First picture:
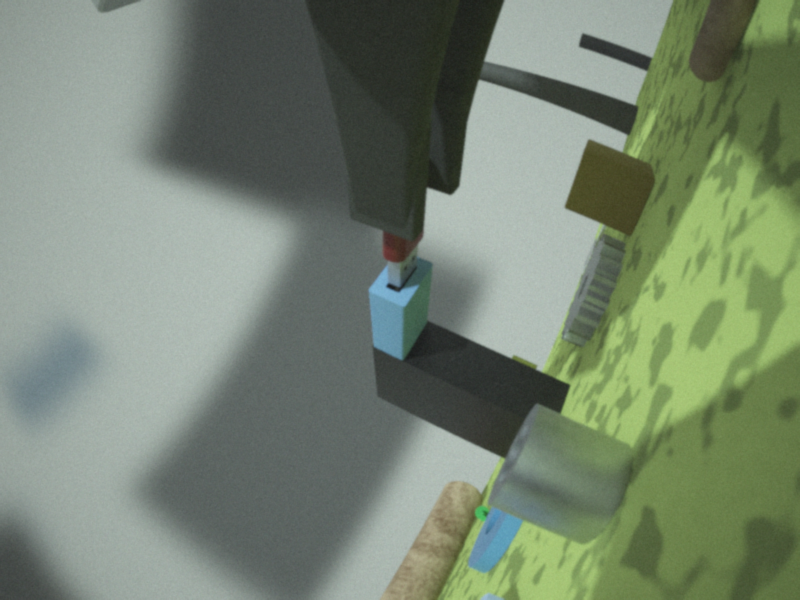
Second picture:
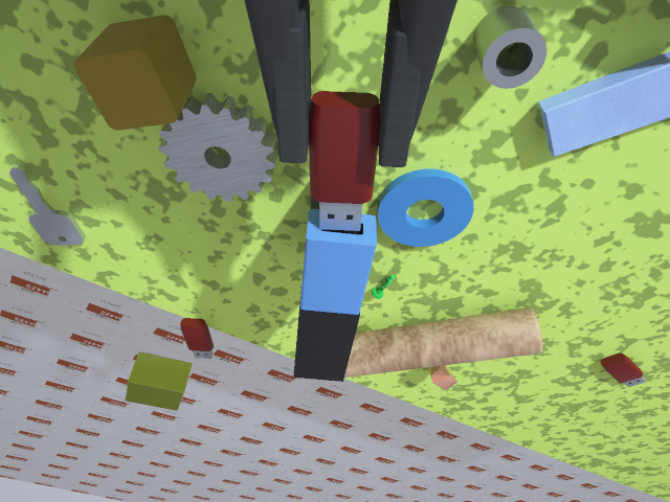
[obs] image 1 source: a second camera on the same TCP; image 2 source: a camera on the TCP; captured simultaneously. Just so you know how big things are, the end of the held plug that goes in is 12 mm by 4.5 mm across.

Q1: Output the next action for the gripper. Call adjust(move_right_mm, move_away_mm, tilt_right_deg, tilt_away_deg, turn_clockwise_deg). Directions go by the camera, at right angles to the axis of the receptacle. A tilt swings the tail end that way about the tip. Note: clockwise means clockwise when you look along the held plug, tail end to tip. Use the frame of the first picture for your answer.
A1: adjust(-0.3, -0.7, -1, -5, 0)
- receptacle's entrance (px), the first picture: (401, 276)
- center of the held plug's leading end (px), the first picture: (402, 273)
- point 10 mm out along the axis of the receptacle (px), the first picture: (402, 255)
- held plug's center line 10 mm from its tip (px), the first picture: (403, 250)
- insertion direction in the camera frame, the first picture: [-0.01, 0.59, 0.80]
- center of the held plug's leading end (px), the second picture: (340, 225)
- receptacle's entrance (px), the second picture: (342, 226)
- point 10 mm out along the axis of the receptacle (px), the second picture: (346, 201)
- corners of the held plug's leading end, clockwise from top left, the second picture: (320, 219), (360, 220), (360, 231), (319, 229)
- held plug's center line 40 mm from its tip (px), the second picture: (345, 103)
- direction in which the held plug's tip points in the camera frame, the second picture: [-0.02, 0.66, 0.75]
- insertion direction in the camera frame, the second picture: [-0.11, 0.68, 0.73]
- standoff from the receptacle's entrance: 0.7 mm
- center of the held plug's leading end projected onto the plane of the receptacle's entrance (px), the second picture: (339, 226)
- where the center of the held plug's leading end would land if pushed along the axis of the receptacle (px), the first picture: (402, 275)
